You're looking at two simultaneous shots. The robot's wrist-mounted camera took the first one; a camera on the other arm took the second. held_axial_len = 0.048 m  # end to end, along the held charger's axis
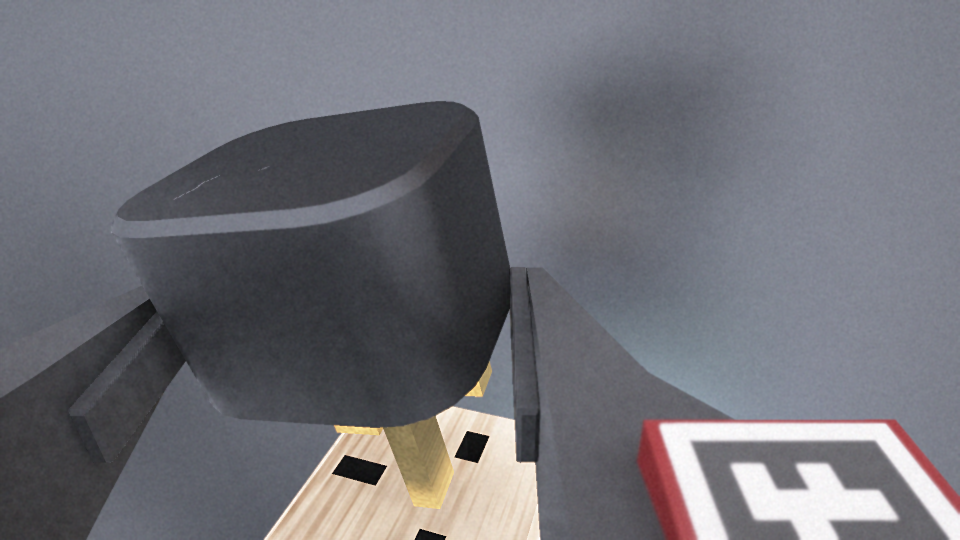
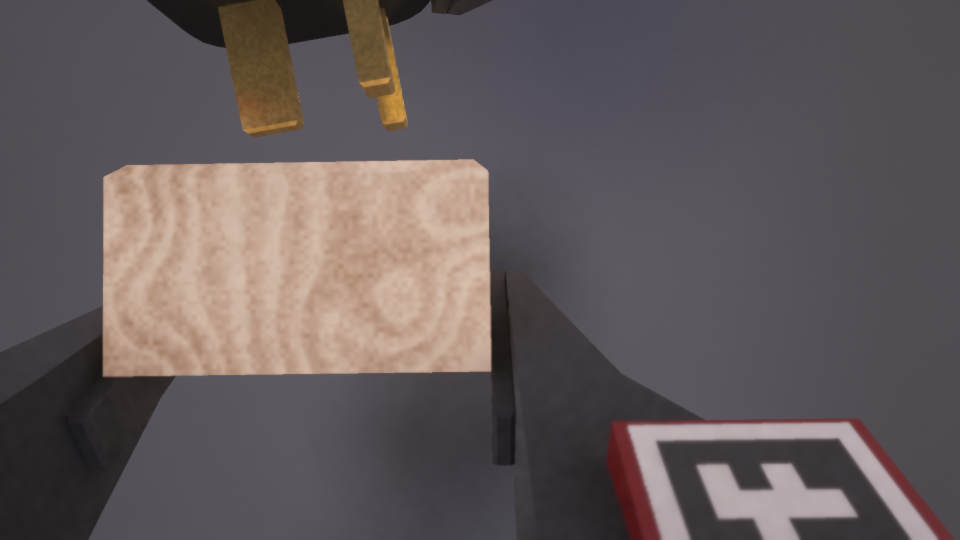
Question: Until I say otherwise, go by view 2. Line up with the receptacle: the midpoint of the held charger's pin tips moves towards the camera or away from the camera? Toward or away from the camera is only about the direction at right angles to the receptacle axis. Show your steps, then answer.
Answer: View 2: leading end at (325, 122), receptacle at (313, 192)
View 1: leading end at (404, 429), receptacle at (398, 480)
Let g be the gap along the axis, d the offset away from view 2's camera, and s the offset to the right in view 2
s ≈ 1.7 mm
In view 2 it looks 10.5 mm out along the axis: 0.99 g - 0.15 d = 10.5
In view 1 it looks 7.6 mm out along the axis: 0.66 g + 0.72 d - 0.2 s = 7.6
Solving: g = 10.8 mm, d = 1.1 mm
So: Towards

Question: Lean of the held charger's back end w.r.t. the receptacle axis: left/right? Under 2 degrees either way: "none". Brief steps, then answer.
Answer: Leading end at (325, 122)
10 mm back along its center line: (311, 55)
If it were straight, that would be at (324, 55)
The difference has a component of 12.8 px left
At about 7.01 px/mm, that's 12.8 / 7.01 = 1.8 mm
Its back end leans asin(1.8 / 10) = 10° that way, so its leading end points right
So: Left

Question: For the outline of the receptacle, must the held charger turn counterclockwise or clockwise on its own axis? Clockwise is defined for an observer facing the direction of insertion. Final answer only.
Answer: Clockwise

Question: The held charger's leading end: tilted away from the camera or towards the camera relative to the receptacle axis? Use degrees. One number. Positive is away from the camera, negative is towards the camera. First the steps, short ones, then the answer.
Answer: Leading end at (325, 122)
10 mm back along its center line: (311, 55)
If it were straight, that would be at (324, 55)
The difference has a component of 0.4 px towards the camera
At about 2.56 px/mm, that's 0.4 / 2.56 = 0.2 mm
Its back end leans asin(0.2 / 10) = 1° that way, so its leading end points away from the camera
So: 1
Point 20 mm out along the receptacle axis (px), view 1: (387, 390)
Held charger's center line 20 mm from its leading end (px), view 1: (368, 332)
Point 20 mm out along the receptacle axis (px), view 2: (312, 57)
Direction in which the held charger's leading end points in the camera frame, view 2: [0.19, 0.98, 0.04]
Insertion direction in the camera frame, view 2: [0.01, 1.00, -0.02]
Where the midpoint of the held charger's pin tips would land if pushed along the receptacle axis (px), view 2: (325, 194)
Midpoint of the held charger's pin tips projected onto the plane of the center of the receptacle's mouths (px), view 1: (409, 475)
